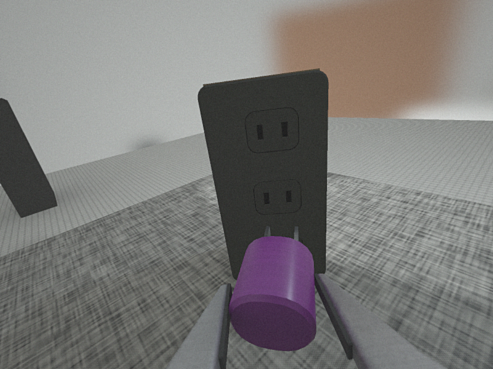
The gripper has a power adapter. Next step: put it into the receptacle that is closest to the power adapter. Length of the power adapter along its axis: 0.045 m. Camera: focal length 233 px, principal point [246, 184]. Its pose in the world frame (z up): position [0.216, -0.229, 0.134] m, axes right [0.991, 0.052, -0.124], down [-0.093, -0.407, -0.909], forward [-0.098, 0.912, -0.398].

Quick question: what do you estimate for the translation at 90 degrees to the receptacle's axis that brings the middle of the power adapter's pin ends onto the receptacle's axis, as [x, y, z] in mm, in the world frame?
[0.1, 0.0, 0.9]

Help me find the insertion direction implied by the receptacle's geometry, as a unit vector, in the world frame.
[0.00, 1.00, 0.00]

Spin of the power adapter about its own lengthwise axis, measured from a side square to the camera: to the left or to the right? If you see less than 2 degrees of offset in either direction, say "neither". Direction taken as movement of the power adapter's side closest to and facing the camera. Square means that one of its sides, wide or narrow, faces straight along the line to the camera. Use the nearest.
Left

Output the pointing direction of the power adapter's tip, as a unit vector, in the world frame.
[0.17, 0.98, 0.04]

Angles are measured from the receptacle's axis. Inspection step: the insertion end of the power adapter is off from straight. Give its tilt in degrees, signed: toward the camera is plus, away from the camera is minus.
2°

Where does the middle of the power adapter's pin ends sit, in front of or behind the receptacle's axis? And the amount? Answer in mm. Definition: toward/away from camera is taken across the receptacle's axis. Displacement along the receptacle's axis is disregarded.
Behind, 1 mm

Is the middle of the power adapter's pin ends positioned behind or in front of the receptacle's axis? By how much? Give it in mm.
Behind, 1 mm

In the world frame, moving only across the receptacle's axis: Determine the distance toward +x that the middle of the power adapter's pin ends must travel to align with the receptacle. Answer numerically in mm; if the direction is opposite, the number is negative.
0
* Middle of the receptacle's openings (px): [277, 197]
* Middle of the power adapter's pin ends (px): [282, 231]
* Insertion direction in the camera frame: [0.05, -0.41, 0.91]
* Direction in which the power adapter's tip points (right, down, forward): [0.21, -0.45, 0.87]
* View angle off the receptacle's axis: 28 degrees
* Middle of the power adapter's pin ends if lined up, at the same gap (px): [282, 229]
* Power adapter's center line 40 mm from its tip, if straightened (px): [294, 310]
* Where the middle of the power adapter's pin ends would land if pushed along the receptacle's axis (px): [277, 199]
